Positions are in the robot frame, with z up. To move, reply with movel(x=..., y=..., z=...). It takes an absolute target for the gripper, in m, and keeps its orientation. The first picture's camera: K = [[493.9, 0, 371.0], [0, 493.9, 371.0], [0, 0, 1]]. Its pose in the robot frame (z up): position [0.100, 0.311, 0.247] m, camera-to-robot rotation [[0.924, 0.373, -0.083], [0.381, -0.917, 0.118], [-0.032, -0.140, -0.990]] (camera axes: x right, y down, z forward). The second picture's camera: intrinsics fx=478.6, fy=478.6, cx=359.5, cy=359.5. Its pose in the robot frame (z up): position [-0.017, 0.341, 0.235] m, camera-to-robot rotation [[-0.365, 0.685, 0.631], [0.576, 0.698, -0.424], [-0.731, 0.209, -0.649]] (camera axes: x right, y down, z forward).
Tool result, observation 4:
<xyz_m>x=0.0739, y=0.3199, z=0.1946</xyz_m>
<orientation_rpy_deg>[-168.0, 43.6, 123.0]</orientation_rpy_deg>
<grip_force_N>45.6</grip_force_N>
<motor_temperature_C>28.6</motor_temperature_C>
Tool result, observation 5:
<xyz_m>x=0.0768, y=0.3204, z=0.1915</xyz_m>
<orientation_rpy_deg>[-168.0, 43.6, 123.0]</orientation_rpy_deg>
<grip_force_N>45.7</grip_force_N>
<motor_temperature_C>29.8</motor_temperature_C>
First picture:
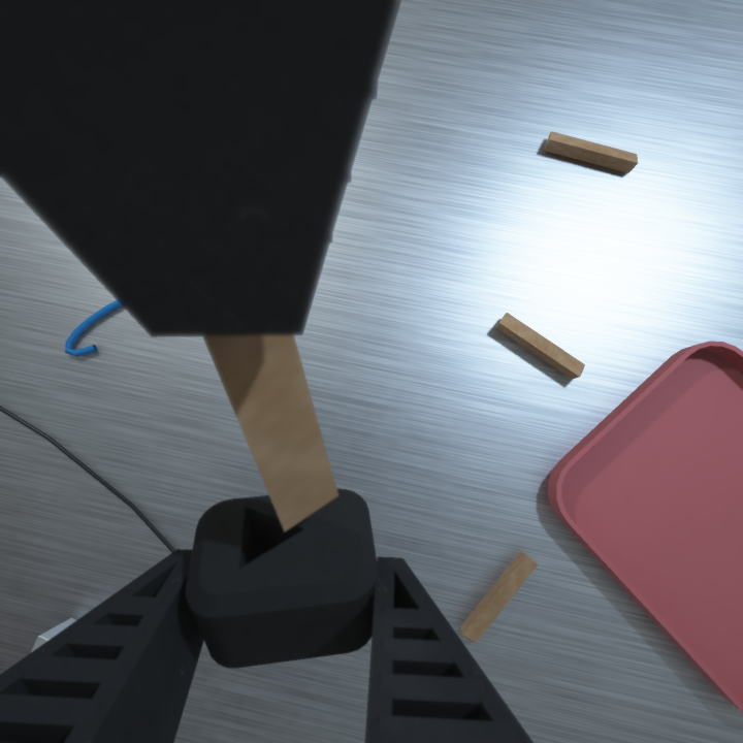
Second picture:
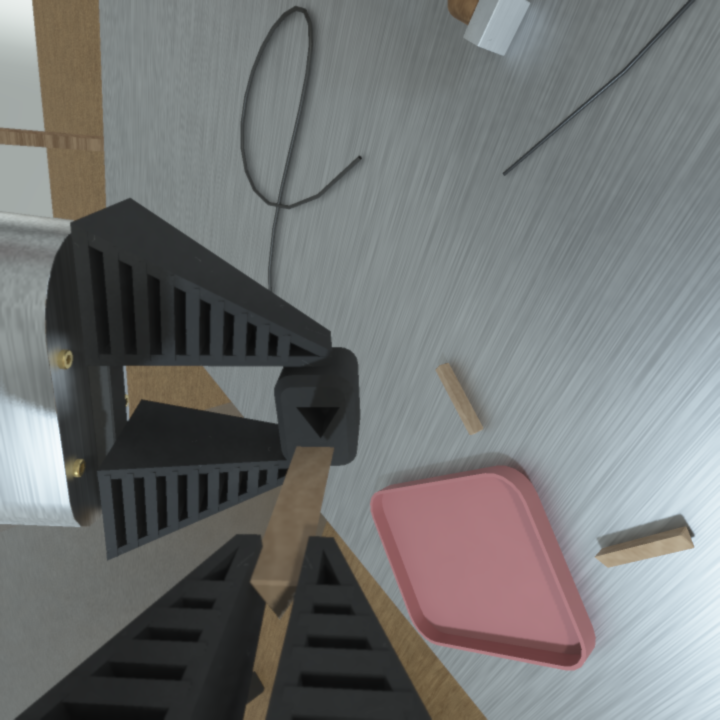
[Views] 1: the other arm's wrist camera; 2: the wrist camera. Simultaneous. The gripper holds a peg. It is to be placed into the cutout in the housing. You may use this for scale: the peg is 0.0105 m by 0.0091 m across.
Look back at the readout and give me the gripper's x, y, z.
x=0.0768, y=0.3204, z=0.1915
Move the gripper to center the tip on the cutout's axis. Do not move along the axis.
movel(x=0.0699, y=0.3171, z=0.1923)
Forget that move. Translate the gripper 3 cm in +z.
movel(x=0.0768, y=0.3204, z=0.2215)
